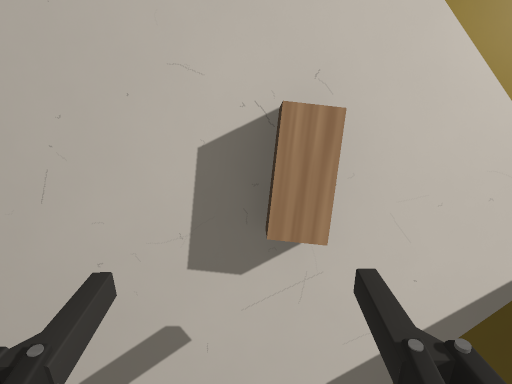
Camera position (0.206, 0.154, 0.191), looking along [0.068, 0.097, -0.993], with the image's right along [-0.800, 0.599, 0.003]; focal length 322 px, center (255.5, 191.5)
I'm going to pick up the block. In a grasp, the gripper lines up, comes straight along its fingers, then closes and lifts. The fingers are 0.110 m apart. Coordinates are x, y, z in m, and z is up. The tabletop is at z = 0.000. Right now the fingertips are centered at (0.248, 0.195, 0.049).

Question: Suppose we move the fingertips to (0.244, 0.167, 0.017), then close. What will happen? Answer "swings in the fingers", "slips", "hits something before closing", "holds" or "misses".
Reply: hits something before closing

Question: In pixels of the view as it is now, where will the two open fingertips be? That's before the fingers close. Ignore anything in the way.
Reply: (113, 217) and (313, 214)

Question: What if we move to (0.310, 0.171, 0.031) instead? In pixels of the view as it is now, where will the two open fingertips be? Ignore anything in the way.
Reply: (8, 303) and (220, 300)

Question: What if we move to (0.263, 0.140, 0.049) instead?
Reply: (9, 208) and (257, 204)

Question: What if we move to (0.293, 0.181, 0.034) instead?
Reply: (42, 301) and (257, 298)

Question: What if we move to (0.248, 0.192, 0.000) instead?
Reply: (147, 248) and (327, 245)

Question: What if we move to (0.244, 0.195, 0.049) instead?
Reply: (122, 278) and (362, 275)
